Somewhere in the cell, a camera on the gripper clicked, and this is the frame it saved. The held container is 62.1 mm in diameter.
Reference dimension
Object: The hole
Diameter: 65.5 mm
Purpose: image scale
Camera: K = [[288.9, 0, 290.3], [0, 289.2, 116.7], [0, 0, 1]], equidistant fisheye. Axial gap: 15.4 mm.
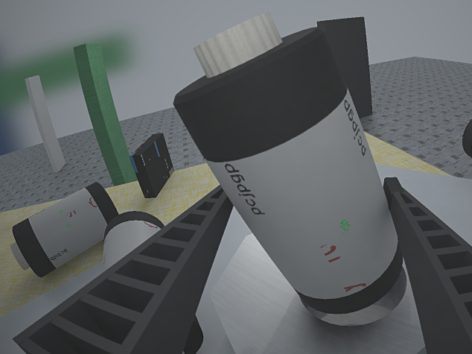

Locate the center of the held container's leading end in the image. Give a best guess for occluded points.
(348, 267)
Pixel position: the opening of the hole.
(352, 280)
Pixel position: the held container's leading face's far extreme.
(346, 232)
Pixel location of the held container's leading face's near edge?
(350, 311)
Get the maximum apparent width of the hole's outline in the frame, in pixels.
109 px
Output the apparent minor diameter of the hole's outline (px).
81 px
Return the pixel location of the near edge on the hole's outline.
(353, 325)
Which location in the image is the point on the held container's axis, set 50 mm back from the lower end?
(316, 205)
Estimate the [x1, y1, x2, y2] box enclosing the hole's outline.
[297, 244, 406, 325]
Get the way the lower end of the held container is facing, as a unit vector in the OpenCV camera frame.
[0.40, 0.86, 0.31]
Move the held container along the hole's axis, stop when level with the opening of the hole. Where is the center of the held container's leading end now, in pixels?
(349, 284)
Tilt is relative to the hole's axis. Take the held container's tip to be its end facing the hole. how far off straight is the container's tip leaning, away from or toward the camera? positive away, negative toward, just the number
+4°
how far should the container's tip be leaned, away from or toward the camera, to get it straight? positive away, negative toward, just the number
-4°
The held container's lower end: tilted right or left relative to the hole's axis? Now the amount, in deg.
right, 15°
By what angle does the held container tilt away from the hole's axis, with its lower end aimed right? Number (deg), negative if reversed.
15
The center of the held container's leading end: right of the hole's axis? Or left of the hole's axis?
left
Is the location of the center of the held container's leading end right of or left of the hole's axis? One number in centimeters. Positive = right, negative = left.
-0.2
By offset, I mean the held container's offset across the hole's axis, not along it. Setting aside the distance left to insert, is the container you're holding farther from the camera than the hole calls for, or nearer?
Nearer
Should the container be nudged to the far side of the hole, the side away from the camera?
Yes
